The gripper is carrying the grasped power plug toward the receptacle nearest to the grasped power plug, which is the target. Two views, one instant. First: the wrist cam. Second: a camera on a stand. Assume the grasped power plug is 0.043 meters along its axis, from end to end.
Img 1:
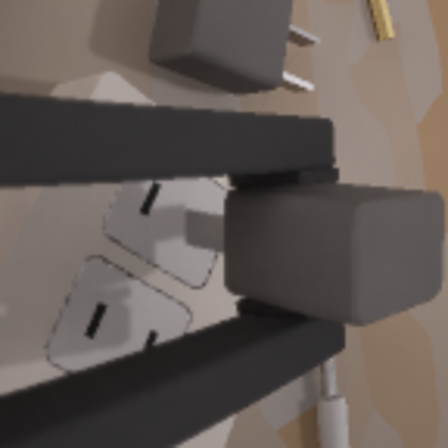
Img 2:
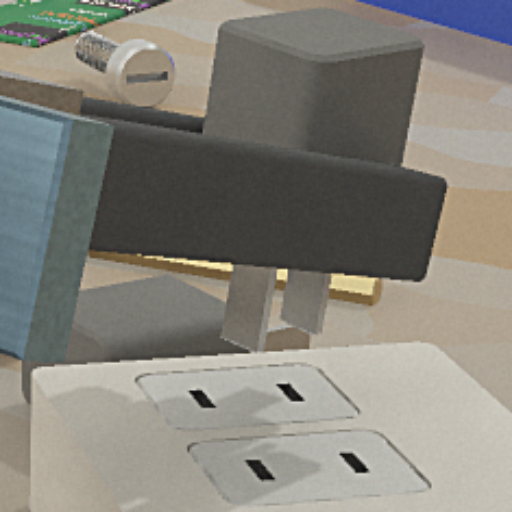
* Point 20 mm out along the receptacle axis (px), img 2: (253, 256)
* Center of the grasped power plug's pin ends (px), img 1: (212, 223)
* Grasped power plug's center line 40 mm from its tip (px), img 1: (390, 253)
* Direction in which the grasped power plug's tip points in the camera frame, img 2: [-0.15, 0.90, 0.41]
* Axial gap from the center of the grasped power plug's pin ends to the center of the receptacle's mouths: 8.2 mm
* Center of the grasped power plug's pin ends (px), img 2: (271, 337)
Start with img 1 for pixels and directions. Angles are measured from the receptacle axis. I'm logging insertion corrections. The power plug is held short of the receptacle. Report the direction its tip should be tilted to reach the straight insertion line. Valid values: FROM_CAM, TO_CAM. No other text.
FROM_CAM
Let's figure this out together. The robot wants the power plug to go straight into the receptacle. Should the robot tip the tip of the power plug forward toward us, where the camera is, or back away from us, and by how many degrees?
Back away from us, 3.7 degrees.
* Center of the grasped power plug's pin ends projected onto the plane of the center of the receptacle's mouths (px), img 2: (268, 393)
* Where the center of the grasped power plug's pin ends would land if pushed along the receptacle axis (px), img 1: (186, 221)
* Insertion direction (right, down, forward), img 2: [-0.04, 0.92, 0.39]
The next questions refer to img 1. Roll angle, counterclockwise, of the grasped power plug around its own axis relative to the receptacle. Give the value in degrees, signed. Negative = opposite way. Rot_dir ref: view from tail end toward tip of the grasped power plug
32.7
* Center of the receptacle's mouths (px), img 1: (174, 214)
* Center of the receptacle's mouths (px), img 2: (246, 395)
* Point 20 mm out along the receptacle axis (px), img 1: (241, 218)
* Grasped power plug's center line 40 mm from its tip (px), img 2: (320, 50)
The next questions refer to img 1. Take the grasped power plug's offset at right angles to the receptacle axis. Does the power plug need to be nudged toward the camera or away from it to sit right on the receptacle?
Toward it
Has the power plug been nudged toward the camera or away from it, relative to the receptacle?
Away from it
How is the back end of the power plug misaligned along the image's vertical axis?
Tilted down
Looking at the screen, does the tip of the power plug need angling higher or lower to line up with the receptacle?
Lower
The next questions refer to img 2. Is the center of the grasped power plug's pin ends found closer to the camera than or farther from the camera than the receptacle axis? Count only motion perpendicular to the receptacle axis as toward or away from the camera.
Farther
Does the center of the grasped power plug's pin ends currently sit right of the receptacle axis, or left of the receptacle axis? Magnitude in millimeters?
Right, 3.0 mm
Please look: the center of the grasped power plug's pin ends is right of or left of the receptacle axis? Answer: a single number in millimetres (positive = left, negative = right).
-3.0
